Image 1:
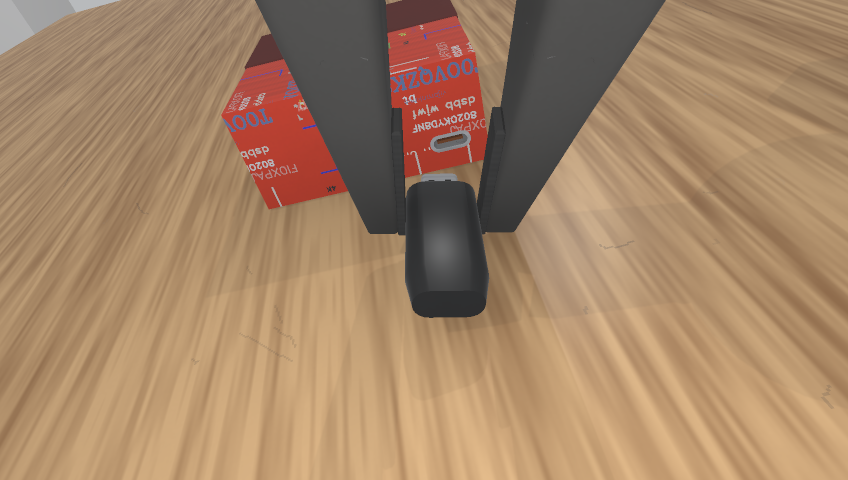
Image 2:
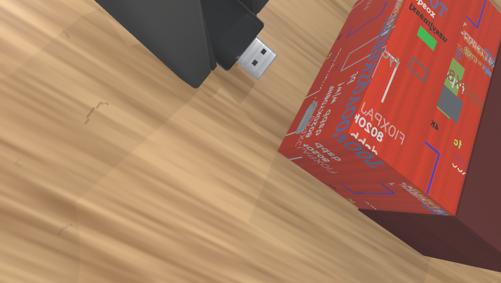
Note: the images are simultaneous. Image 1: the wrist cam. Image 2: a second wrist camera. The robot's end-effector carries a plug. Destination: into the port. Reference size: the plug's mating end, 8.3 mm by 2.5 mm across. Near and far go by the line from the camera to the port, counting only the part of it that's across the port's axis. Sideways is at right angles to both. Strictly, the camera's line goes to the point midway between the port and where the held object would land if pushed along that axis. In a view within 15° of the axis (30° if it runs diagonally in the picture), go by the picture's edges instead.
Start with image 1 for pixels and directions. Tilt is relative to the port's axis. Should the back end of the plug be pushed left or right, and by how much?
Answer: Right, 4°
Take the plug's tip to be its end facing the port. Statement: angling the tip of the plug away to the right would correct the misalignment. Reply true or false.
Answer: false
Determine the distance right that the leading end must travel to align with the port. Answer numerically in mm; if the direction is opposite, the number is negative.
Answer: +4.8
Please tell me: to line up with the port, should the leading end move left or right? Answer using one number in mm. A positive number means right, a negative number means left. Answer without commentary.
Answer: +4.8
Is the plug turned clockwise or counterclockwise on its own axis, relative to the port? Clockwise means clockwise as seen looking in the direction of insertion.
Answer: clockwise
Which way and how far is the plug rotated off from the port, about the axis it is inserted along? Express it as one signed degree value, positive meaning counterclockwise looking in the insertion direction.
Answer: -12°
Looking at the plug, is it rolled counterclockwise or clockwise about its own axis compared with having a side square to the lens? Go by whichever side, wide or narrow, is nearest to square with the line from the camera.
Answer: clockwise
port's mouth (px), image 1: x=450, y=141
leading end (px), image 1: x=439, y=177
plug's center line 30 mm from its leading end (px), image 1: x=445, y=265
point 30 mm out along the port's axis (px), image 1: x=469, y=208
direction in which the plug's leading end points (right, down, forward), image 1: [-0.02, -0.63, 0.77]
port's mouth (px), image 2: x=306, y=117
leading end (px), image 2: x=267, y=67
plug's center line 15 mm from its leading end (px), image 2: x=220, y=26
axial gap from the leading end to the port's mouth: 15.5 mm
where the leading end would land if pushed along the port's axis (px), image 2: x=313, y=103
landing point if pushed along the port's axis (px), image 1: x=432, y=146
